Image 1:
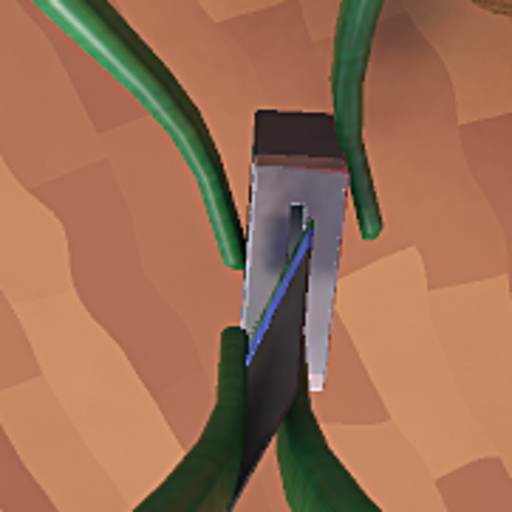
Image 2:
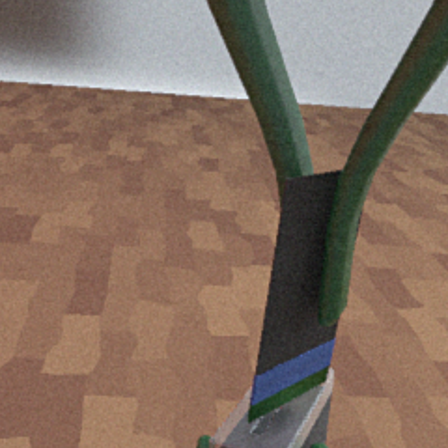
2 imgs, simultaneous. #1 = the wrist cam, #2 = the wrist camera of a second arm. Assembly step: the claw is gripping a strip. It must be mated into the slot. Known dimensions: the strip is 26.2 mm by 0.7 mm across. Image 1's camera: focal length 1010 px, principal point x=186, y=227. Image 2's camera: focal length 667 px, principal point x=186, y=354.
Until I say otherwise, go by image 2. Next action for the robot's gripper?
Tilt the strip's rear end 4.6 degrees left, pivoting on its leading end. Roll it 19.3 degrees counterclockwise, as seen from its rear end. Move the strip 0.21 cm left. Then push it straight in.
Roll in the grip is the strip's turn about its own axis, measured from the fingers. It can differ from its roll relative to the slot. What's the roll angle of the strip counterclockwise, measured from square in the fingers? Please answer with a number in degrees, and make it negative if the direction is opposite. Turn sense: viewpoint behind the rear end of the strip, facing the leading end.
-19.3
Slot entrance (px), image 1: x=291, y=285
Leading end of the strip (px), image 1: x=277, y=286
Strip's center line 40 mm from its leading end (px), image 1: x=255, y=444
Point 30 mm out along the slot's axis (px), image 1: x=297, y=397
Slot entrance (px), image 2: x=278, y=400
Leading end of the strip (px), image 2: x=289, y=400
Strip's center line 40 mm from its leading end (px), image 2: x=326, y=202
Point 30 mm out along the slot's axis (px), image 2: x=290, y=256
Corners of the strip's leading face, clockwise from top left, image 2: x=248, y=421, x=322, y=380, x=325, y=381, x=251, y=422
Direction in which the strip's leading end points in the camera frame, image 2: [-0.09, 0.89, 0.46]
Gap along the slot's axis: 0.05 cm
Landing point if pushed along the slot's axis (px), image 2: x=289, y=402
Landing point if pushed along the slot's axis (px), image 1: x=277, y=285
